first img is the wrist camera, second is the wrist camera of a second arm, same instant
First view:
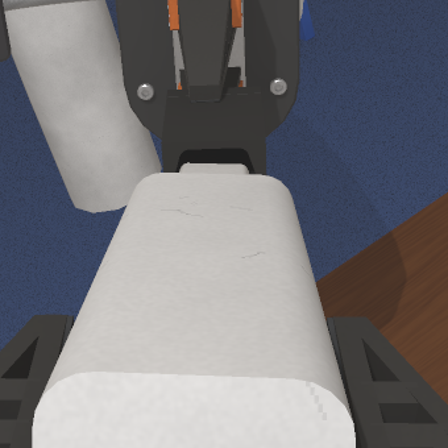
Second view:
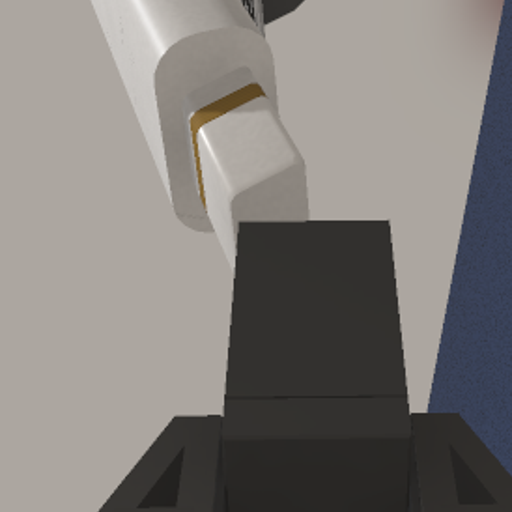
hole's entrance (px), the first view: (214, 168)
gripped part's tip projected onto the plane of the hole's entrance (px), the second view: (269, 316)
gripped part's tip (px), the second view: (273, 234)
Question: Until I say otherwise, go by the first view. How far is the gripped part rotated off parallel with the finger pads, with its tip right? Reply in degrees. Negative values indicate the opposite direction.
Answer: 2.1
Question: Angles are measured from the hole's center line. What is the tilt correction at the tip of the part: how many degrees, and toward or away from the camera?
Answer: 18.5° toward the camera
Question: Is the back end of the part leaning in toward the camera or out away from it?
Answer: toward
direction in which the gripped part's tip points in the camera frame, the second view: [0.32, 0.46, -0.83]
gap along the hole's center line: 12.3 mm
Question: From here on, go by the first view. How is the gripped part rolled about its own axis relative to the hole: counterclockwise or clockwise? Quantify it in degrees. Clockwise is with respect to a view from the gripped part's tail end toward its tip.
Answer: clockwise, 3.3°
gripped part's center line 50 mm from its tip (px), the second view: (166, 22)
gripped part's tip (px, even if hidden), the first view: (214, 184)
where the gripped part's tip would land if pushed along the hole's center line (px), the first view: (214, 151)
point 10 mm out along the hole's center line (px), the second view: (314, 247)
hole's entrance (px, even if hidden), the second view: (315, 314)
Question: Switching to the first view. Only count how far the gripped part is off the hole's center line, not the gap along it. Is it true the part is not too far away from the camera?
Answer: Yes
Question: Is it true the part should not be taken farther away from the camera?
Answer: No
